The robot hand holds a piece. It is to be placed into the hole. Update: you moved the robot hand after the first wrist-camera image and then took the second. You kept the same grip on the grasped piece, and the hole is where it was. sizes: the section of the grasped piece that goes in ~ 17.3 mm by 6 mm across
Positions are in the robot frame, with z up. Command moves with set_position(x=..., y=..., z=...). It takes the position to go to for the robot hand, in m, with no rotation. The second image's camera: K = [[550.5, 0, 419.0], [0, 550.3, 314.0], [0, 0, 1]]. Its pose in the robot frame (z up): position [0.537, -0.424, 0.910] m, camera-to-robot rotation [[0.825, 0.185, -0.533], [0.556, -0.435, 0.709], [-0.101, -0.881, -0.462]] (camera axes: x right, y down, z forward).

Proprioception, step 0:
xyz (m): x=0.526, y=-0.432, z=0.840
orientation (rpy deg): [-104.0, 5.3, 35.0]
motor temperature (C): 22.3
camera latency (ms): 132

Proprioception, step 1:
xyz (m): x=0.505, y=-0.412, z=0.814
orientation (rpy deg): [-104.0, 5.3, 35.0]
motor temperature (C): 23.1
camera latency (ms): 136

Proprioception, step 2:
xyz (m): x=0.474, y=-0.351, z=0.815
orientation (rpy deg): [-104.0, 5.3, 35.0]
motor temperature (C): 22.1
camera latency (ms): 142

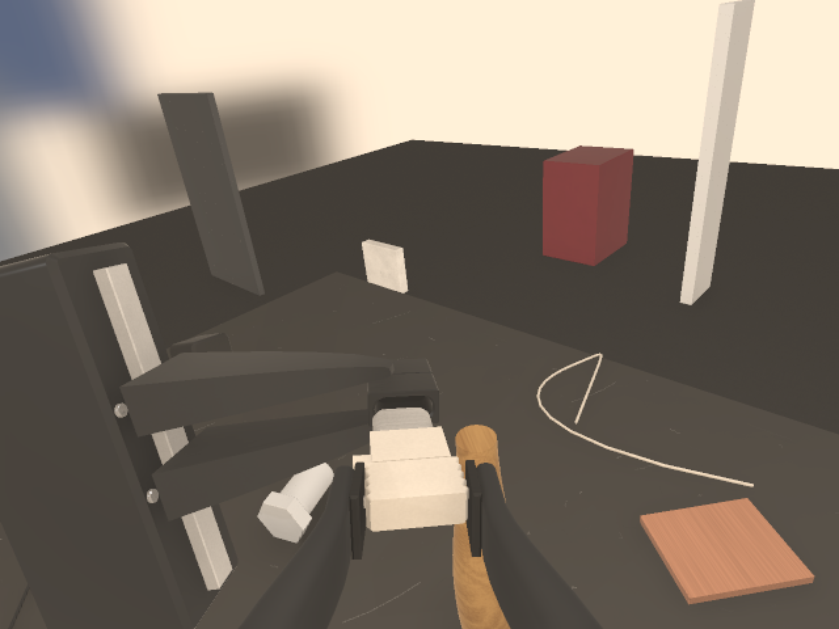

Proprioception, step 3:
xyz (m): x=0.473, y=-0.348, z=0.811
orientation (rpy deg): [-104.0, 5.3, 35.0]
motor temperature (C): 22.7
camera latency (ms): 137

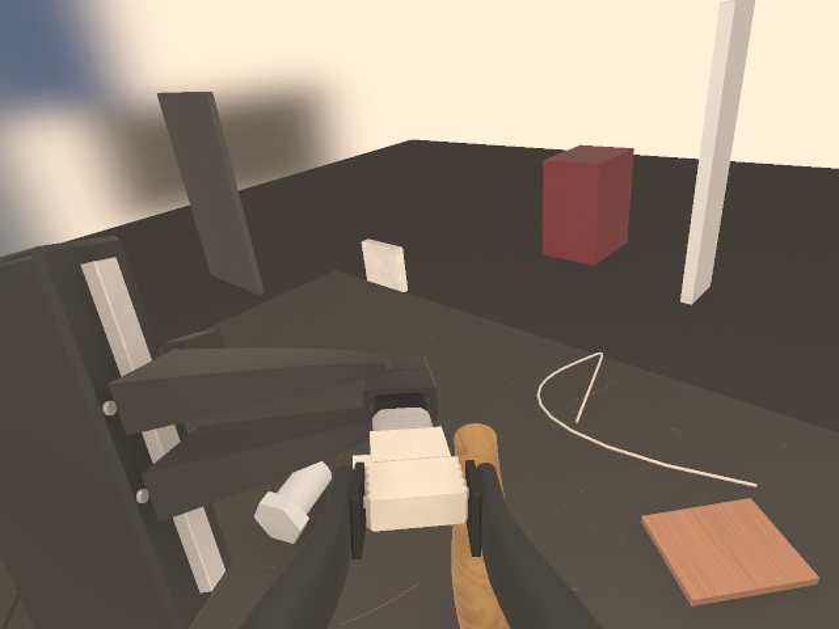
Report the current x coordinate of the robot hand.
0.473
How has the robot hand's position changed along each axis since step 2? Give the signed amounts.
x=-0.001, y=0.003, z=-0.004
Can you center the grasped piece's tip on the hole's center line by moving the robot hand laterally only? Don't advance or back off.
set_position(x=0.474, y=-0.348, z=0.809)
